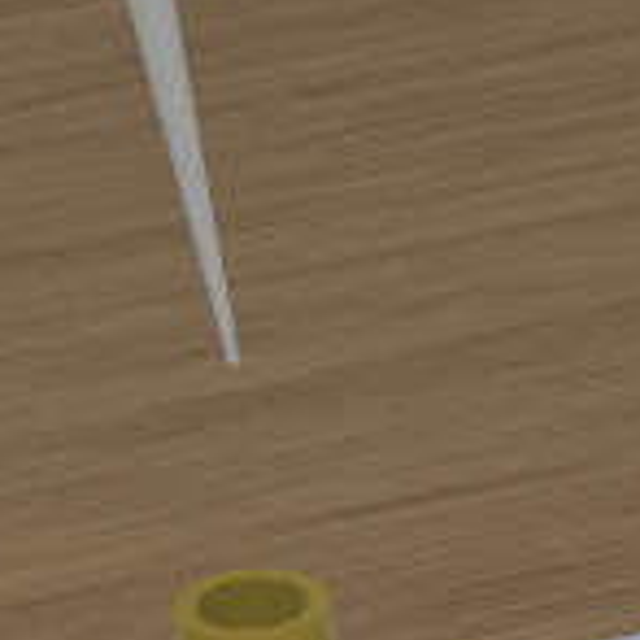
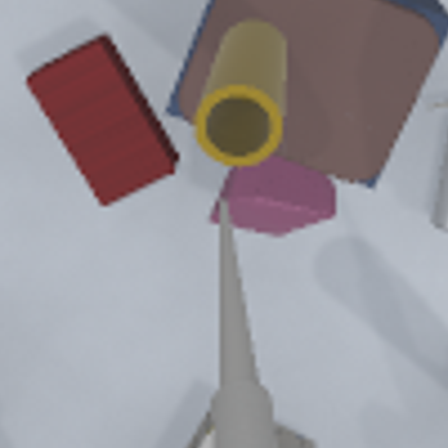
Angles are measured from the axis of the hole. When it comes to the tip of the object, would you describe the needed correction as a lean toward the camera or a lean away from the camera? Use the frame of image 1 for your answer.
Away
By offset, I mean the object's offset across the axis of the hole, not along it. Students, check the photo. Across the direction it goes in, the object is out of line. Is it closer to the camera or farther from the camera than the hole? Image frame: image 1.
Farther
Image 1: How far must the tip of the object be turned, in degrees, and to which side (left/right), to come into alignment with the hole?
8 degrees, left
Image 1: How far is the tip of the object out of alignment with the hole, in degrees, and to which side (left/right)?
8 degrees, right
